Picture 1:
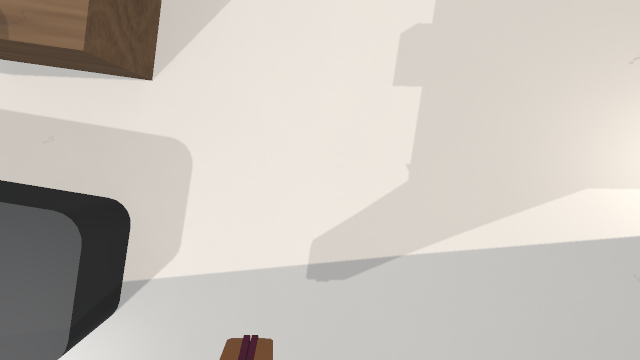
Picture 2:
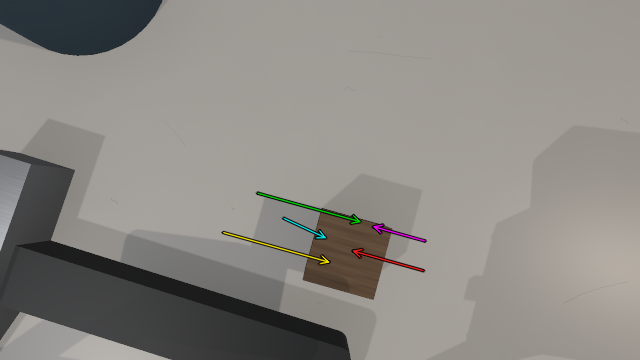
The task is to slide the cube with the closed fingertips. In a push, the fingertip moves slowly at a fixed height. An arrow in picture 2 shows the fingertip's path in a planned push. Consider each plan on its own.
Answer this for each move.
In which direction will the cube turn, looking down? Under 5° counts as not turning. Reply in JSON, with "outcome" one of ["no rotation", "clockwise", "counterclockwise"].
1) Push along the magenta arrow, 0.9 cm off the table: {"outcome": "counterclockwise"}
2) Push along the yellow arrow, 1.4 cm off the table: {"outcome": "counterclockwise"}
